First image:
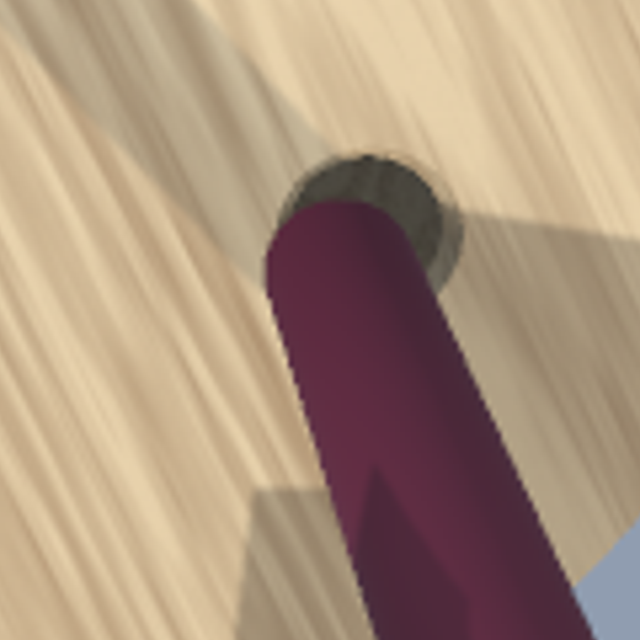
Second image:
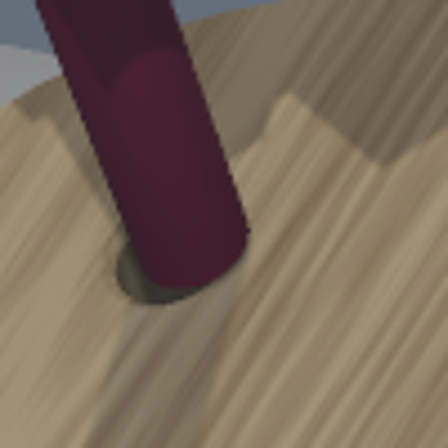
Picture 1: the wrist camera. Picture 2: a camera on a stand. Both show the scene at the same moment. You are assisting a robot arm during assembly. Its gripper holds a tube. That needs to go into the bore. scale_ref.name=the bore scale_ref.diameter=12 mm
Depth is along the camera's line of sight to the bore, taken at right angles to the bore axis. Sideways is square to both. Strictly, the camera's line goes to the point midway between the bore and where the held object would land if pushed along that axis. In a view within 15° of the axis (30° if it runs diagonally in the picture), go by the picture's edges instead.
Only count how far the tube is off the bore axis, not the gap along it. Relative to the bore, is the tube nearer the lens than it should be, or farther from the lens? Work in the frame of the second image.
Nearer
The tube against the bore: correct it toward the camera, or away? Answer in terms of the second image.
away
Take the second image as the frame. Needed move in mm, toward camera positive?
-1.8 mm
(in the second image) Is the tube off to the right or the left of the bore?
It's off to the right.
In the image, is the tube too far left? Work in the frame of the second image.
No
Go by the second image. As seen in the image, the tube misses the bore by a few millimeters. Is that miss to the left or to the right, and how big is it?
To the right, 2.8 mm
